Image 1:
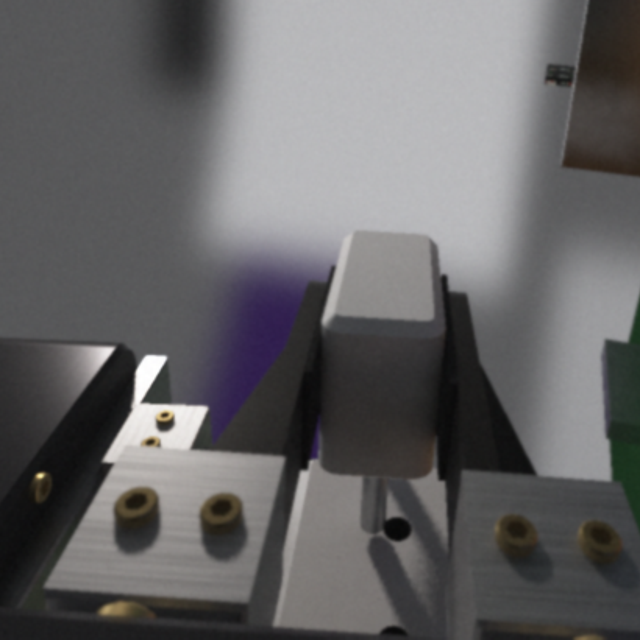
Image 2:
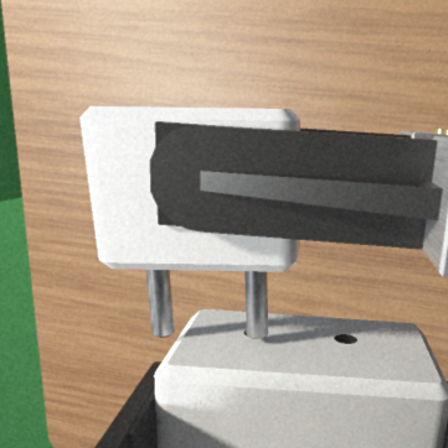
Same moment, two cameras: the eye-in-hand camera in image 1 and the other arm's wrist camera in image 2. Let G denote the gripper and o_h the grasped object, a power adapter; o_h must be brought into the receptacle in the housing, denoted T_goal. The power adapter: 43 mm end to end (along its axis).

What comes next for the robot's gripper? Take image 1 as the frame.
Swing the power adapter's tail end 3.1° to the near side, pivoting on its tip. Move the power adapter 4.9 mm right and 18.0 mm to the near side. Then guide it straight in.
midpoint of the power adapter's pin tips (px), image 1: (375, 483)
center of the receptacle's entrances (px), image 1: (395, 580)
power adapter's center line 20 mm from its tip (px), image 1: (381, 390)
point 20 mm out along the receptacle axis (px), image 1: (405, 483)
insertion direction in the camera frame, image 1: [-0.08, 0.94, 0.34]
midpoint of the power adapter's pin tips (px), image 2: (210, 334)
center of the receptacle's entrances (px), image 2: (300, 335)
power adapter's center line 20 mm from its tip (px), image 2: (204, 238)
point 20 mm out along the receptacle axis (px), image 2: (306, 243)
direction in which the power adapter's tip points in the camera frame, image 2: [-0.01, 0.94, 0.33]
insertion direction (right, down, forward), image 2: [-0.07, 0.95, 0.32]
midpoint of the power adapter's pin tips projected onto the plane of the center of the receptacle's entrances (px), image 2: (210, 338)
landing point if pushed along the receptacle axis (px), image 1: (375, 486)
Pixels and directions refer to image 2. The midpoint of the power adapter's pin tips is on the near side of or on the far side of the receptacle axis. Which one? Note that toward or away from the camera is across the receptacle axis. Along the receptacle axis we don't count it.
near side
